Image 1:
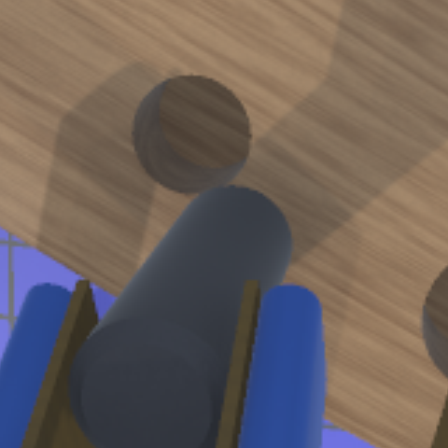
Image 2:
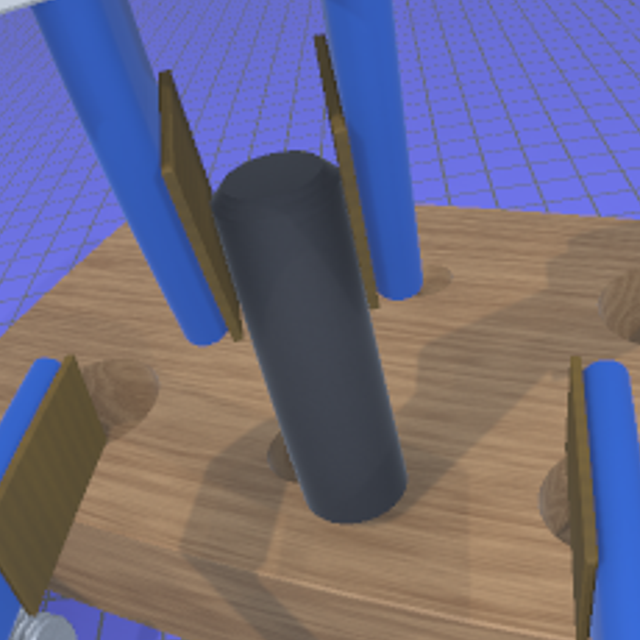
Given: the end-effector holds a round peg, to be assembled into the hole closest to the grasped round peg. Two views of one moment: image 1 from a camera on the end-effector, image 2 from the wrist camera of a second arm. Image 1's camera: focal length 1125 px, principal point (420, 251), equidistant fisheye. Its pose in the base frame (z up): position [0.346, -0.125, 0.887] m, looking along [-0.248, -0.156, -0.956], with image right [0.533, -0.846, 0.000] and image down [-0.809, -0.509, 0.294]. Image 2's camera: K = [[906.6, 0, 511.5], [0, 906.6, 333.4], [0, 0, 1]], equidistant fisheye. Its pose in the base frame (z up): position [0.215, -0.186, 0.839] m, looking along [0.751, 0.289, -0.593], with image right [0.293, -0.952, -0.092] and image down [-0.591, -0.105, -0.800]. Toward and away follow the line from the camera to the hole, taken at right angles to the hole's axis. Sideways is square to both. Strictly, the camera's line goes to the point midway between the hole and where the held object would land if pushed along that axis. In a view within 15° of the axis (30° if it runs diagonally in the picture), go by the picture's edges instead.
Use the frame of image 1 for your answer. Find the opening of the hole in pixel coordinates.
(191, 135)

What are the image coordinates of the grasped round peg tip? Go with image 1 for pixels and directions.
(235, 239)

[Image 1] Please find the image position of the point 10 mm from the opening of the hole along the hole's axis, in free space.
(175, 150)

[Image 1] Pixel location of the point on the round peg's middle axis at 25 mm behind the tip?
(202, 300)

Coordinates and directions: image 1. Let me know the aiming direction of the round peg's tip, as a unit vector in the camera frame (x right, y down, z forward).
[0.00, -0.29, 0.96]

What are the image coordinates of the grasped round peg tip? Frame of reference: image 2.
(358, 492)

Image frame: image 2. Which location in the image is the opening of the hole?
(315, 447)

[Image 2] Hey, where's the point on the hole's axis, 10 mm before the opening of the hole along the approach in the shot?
(300, 402)

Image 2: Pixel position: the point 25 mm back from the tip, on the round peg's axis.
(321, 365)

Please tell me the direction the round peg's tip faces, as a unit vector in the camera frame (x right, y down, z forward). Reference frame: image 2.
[0.09, 0.80, 0.59]

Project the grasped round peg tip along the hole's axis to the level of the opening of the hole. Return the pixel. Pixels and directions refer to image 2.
(359, 499)

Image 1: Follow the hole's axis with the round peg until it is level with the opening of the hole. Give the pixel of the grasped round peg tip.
(237, 236)

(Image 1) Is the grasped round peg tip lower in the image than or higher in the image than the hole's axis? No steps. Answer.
Lower
